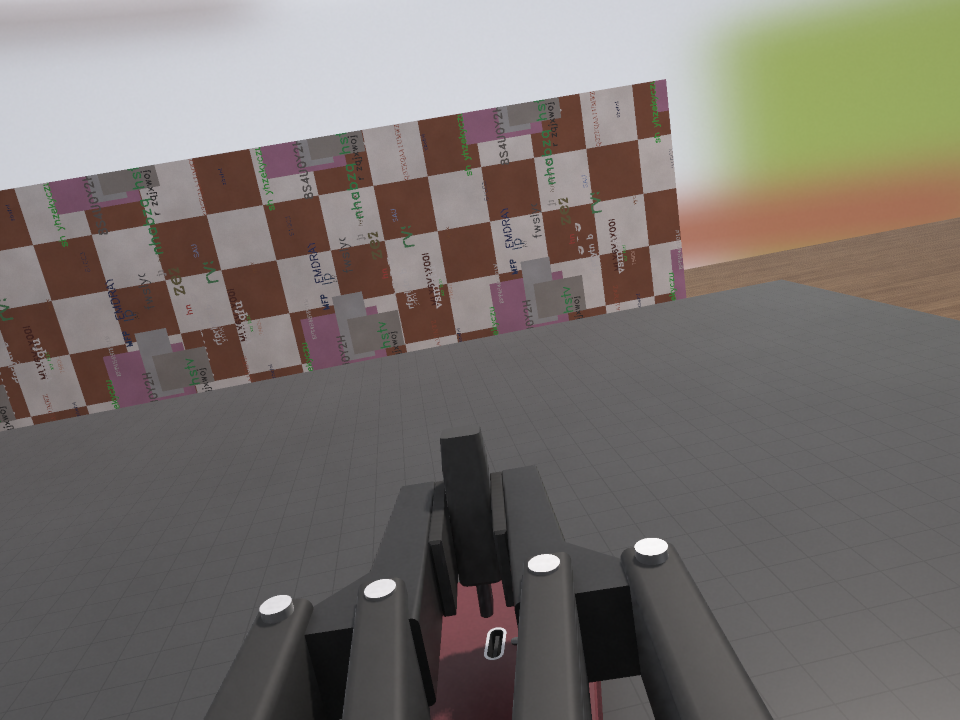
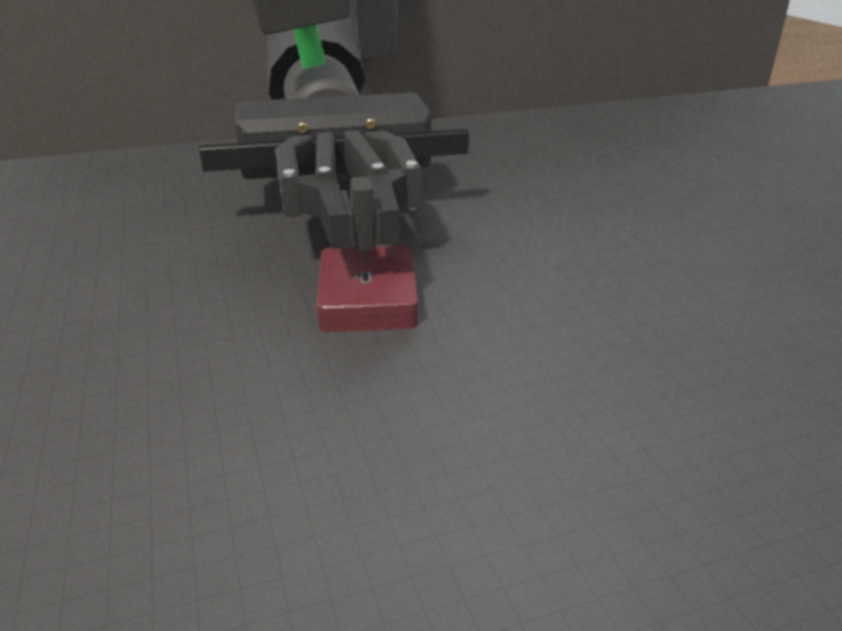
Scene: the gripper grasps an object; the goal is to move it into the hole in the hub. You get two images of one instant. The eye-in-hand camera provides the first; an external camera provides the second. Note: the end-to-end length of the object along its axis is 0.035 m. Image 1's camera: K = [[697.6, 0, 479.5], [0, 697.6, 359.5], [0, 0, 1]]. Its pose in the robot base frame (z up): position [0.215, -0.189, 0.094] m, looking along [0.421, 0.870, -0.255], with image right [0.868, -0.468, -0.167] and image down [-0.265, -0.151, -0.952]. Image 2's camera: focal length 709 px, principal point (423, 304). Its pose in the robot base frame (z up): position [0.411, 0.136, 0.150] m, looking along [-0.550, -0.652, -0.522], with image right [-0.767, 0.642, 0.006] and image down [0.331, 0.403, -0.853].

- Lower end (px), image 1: (487, 608)
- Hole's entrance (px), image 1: (495, 643)
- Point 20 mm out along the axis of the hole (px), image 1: (478, 554)
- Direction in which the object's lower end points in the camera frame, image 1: [0.15, 0.98, 0.10]
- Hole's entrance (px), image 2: (365, 277)
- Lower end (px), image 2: (364, 257)
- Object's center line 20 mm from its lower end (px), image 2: (362, 217)
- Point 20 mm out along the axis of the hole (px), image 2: (363, 234)
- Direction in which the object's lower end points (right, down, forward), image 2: [-0.02, 0.76, 0.65]
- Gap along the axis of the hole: 8.9 mm
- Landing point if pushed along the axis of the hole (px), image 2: (365, 275)
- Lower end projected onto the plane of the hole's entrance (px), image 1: (494, 647)
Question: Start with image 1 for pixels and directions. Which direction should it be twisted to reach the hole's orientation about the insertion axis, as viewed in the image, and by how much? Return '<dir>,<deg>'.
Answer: clockwise,7.5
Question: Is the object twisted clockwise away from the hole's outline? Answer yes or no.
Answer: No
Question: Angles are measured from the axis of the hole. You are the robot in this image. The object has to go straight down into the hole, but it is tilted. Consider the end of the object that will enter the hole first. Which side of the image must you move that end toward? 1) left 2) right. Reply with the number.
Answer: 2
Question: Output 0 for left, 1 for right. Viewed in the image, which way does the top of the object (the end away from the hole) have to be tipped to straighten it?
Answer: 0
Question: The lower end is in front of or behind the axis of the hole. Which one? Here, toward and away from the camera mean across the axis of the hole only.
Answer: In front
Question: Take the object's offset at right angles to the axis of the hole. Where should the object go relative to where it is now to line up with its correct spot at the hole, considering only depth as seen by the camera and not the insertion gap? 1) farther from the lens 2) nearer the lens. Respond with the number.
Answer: 1
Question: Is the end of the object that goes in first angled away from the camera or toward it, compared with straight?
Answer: toward
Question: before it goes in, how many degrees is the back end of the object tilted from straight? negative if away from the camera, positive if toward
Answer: -9.0°
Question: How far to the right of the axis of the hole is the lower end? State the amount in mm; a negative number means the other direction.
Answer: -0.3
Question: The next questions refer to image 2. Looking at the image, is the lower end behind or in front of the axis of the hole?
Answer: Behind
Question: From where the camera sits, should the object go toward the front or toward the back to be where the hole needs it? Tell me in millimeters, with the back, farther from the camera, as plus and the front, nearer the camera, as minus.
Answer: -1.2 mm
